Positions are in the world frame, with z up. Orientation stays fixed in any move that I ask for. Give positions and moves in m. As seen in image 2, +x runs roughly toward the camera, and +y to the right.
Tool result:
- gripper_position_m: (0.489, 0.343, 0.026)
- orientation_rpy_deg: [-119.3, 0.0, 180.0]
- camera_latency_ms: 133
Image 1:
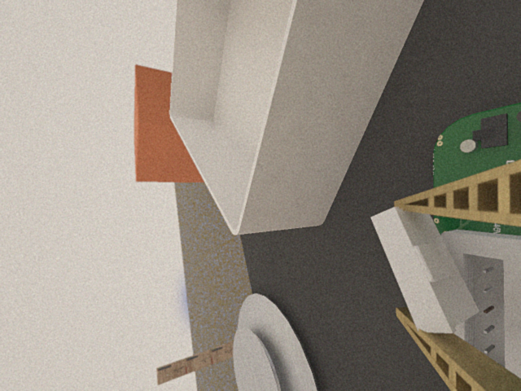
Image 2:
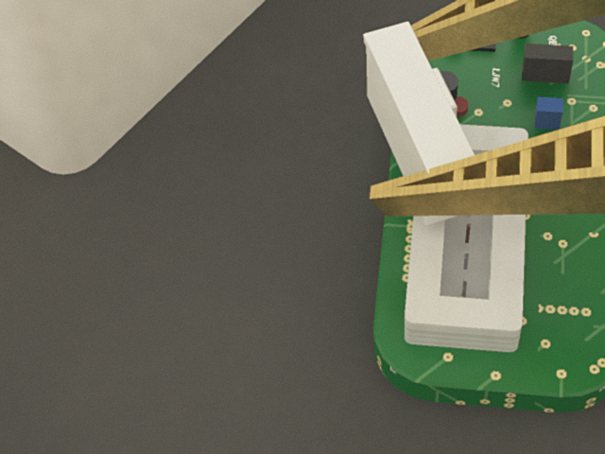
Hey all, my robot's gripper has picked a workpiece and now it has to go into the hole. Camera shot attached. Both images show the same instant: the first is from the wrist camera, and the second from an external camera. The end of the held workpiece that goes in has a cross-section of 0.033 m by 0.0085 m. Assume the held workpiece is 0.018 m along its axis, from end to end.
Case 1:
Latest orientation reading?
[-119.3, 0.0, 180.0]
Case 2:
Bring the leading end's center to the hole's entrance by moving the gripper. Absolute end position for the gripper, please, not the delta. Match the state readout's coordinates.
(0.503, 0.354, 0.025)
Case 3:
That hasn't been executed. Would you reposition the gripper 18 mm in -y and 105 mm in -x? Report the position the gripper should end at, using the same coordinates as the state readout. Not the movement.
(0.384, 0.325, 0.026)
